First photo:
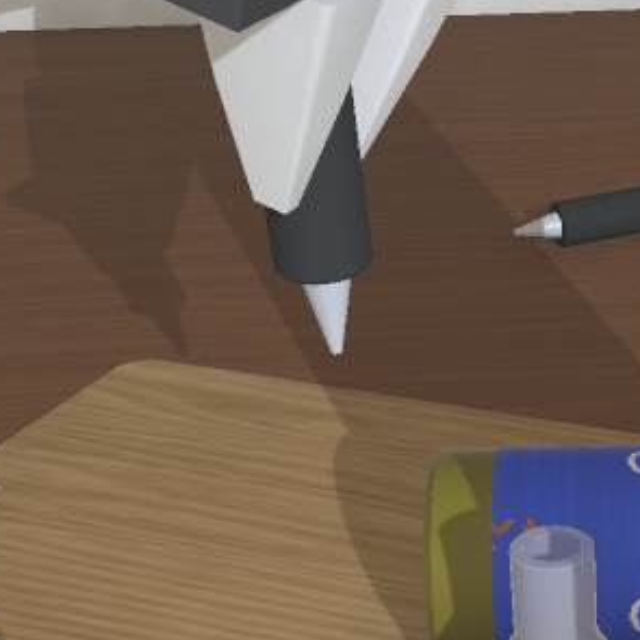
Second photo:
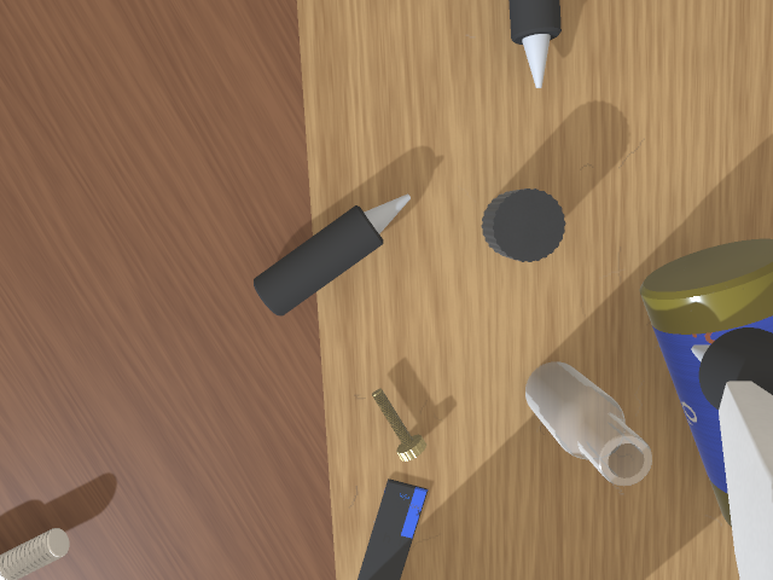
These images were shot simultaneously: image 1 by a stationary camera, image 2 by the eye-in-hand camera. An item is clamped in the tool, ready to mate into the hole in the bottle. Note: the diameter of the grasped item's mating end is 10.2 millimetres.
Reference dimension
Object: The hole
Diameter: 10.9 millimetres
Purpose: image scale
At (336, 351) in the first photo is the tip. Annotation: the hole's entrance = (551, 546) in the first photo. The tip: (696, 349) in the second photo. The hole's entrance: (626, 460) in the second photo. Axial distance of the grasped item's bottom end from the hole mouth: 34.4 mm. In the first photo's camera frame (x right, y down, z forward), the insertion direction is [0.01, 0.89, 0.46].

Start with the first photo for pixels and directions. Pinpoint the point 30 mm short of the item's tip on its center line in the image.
(315, 203)
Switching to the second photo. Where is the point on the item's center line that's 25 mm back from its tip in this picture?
(765, 382)
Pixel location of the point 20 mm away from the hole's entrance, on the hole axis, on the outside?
(659, 493)
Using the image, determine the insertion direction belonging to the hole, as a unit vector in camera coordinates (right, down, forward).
[-0.04, -0.13, 0.99]
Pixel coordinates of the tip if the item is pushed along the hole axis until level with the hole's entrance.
(628, 320)
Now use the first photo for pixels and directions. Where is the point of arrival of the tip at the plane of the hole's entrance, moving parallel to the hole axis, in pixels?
(354, 509)
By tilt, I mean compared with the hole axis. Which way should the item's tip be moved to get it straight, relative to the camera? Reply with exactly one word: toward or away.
toward
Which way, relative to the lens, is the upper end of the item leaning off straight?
Toward the lens
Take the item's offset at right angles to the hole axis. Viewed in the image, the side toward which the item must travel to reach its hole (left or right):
Right
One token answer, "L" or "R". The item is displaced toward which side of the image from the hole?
L
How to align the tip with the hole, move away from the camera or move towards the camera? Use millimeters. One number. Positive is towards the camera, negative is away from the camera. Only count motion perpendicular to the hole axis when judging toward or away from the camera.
20.5
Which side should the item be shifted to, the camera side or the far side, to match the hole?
The camera side, 20.5 mm.
